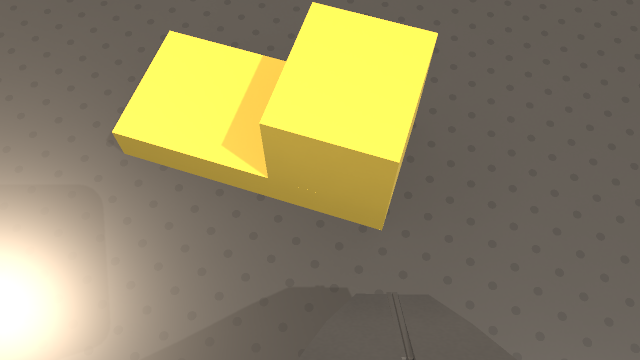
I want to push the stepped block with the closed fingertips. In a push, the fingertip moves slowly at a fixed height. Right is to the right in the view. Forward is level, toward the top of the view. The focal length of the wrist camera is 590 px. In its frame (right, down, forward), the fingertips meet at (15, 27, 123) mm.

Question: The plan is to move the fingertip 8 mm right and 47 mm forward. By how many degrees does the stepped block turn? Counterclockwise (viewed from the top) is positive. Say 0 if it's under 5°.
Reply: 20

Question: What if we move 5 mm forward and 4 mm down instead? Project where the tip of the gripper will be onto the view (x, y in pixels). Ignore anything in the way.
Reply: (387, 288)

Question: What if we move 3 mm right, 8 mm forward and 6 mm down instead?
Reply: (397, 281)

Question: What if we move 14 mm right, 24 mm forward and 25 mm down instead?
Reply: (426, 244)
